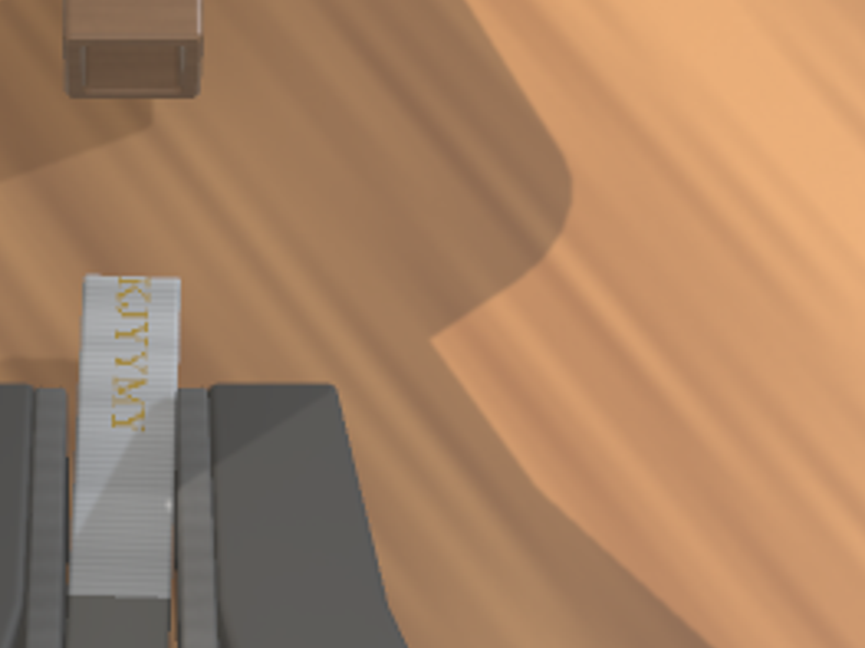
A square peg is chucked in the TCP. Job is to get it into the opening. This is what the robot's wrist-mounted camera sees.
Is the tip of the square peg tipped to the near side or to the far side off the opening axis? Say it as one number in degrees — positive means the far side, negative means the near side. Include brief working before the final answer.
If it were straight, the square peg would be seen about 69° from end-on
It's seen about 69° from end-on
Its rear end leans 69 - 69 = 0°
=> 0
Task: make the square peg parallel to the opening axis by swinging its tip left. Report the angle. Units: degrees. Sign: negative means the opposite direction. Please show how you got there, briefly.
Tip at x=131, y=294
20 mm back along its center line: x=121, y=548
If it were straight, that would be at x=132, y=548
The difference has a component of 10.6 px left
At about 13.64 px/mm, that's 10.6 / 13.64 = 0.8 mm
Its rear end leans asin(0.8 / 20) = 2° that way, so its tip points right
=> 2
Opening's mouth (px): x=133, y=70
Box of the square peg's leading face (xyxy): [83, 274, 181, 312]
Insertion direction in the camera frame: [0.00, -0.93, 0.37]
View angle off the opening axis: 63°
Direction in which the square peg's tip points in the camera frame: [0.04, -0.93, 0.37]
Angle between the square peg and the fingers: 25°
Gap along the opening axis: 19.3 mm
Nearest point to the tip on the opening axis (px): x=133, y=294
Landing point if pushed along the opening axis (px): x=131, y=69
